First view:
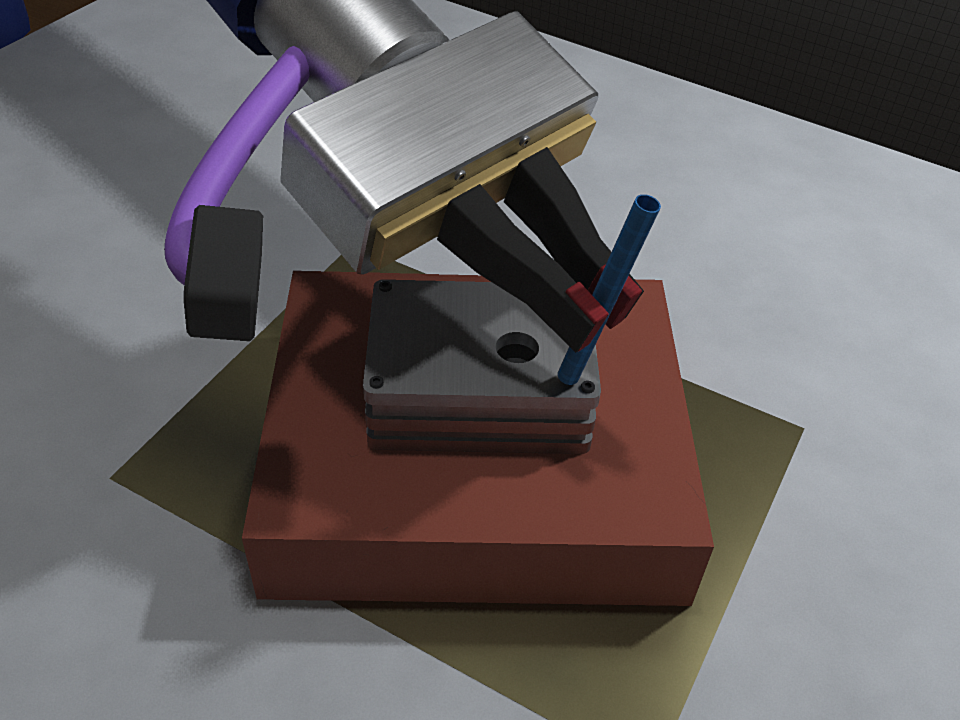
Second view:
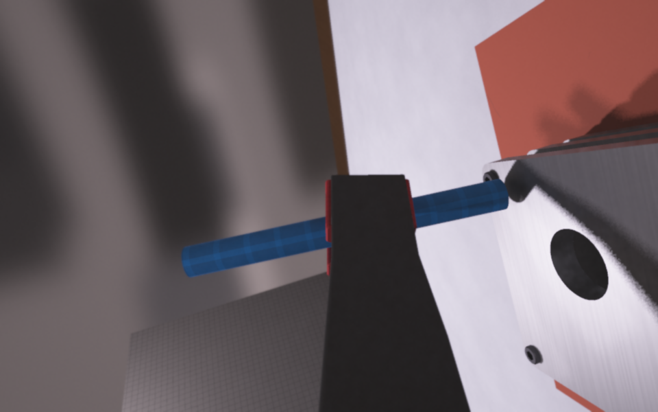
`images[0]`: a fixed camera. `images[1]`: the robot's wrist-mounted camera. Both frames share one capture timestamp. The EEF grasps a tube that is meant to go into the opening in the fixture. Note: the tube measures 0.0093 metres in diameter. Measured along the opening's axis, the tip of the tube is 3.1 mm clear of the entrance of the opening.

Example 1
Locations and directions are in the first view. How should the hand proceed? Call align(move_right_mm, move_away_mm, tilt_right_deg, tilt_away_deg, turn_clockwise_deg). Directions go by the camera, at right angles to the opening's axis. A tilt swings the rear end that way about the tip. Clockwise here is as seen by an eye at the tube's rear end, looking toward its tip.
align(-22.9, 16.3, -11, 2, 0)
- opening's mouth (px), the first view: (517, 347)
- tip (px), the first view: (568, 376)
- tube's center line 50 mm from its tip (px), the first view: (605, 294)
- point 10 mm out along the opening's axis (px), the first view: (518, 330)
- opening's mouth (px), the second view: (576, 264)
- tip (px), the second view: (501, 194)
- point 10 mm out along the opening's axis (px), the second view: (542, 276)
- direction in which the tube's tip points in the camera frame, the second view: [0.98, -0.21, -0.02]
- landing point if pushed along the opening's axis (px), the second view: (511, 191)
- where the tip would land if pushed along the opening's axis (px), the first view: (567, 381)
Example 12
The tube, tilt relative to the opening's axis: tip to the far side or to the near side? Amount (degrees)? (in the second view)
near side, 9°
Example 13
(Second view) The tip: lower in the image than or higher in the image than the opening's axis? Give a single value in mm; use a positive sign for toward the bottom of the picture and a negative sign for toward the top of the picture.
-24.1
